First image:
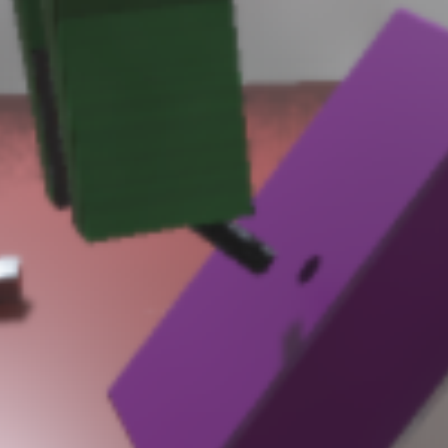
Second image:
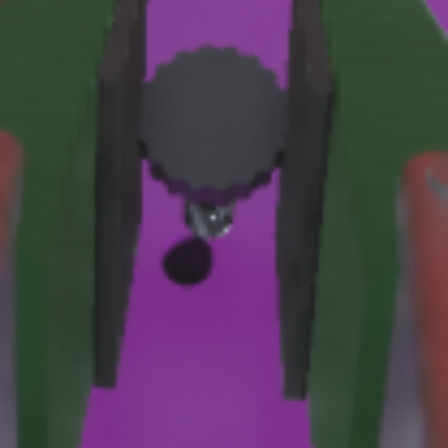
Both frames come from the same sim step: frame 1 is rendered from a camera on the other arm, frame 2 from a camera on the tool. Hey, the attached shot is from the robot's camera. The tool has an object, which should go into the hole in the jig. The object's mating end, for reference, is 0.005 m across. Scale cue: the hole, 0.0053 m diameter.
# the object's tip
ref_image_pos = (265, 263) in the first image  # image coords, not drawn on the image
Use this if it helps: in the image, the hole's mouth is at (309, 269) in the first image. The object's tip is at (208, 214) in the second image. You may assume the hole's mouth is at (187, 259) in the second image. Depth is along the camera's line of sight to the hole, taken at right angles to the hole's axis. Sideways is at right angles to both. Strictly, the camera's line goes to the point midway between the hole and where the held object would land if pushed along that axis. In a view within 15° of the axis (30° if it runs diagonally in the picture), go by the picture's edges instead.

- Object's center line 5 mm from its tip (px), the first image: (239, 244)
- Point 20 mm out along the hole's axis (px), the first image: (203, 193)
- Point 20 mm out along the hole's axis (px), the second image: (187, 196)
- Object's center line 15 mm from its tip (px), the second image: (211, 161)
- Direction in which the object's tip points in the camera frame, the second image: [0.01, 0.42, 0.91]
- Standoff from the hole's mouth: 5.4 mm
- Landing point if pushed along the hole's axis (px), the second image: (207, 230)
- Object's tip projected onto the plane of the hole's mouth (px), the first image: (293, 283)
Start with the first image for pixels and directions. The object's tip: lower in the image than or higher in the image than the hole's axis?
Lower
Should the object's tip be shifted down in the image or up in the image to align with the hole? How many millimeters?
3.0 mm up
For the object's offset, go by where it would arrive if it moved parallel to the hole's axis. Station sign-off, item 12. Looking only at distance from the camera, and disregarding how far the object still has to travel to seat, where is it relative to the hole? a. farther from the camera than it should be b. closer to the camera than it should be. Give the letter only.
a
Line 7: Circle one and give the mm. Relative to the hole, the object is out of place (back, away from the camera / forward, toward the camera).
Back, away from the camera, 1.9 mm
